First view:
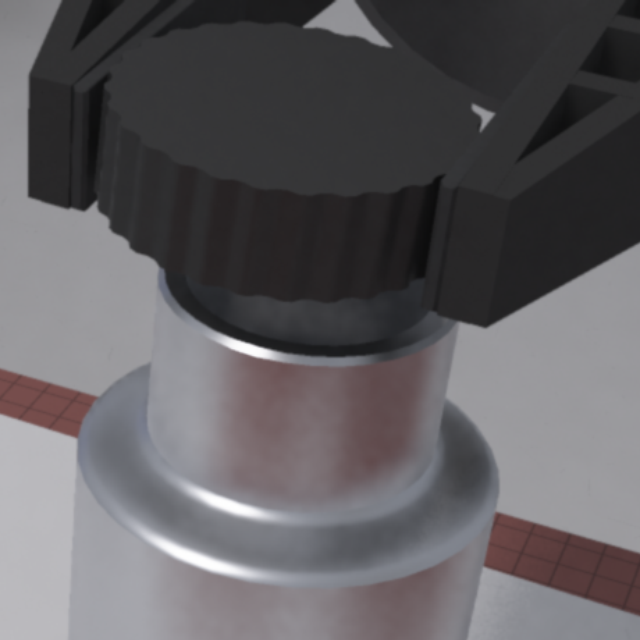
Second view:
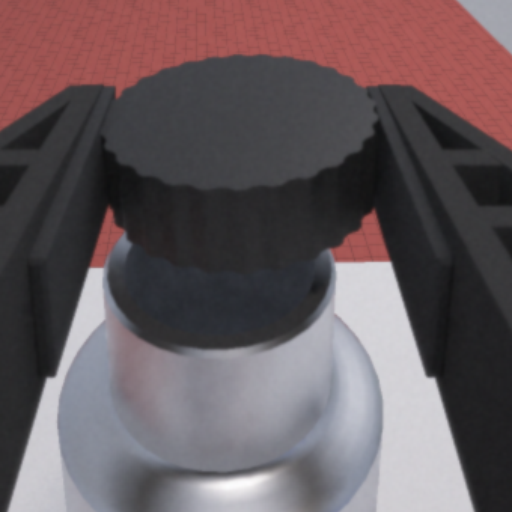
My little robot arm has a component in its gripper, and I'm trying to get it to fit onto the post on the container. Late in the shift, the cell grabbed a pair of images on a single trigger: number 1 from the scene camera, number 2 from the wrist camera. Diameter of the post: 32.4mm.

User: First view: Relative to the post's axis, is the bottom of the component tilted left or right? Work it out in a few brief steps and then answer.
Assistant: Bottom at (275, 204)
10 mm back along its center line: (291, 115)
If it were straight, that would be at (286, 113)
The difference has a component of 4.8 px right
At about 10.17 px/mm, that's 4.8 / 10.17 = 0.5 mm
Its back end leans asin(0.5 / 10) = 3° that way, so its bottom points left
=> left
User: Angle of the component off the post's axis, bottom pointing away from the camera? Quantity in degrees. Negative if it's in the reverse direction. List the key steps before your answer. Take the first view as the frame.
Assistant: If it were straight, the component would be seen about 63° from end-on
It's seen about 62° from end-on
Its back end leans 63 - 62 = 1° closer to the camera, so its bottom points farther from the camera
=> 1
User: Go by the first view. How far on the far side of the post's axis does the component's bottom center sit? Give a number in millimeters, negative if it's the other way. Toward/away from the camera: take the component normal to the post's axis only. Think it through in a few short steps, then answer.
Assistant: The first view: bottom at (275, 204), post at (310, 279)
The second view: bottom at (242, 182), post at (219, 261)
Let g be the gap along the axis, d the offset away from the first view's camera, and s the offset to the right in the first view
s ≈ -4.5 mm
In the first view it looks 7.1 mm out along the axis: 0.87 g + 0.49 d + 0.01 s = 7.1
In the second view it looks 10.3 mm out along the axis: 0.77 g - 0.61 d - 0.19 s = 10.3
Solving: g = 9.9 mm, d = -3.0 mm
=> -3.0
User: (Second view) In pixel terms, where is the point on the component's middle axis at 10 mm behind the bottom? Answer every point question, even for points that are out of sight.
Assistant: (239, 118)
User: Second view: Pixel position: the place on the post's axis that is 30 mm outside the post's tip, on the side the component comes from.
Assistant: (217, 64)
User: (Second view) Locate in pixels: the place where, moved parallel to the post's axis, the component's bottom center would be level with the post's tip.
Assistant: (242, 240)
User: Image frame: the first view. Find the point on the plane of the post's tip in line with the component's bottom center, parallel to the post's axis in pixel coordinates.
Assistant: (266, 288)
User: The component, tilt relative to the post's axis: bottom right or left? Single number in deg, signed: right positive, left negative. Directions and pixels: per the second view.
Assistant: 3
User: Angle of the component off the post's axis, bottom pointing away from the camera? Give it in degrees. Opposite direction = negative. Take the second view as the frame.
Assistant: 0
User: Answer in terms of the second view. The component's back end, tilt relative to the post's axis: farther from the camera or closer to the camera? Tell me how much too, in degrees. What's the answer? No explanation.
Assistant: 0 degrees
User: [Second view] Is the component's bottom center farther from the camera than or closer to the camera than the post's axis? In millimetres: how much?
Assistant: 4.3 mm farther
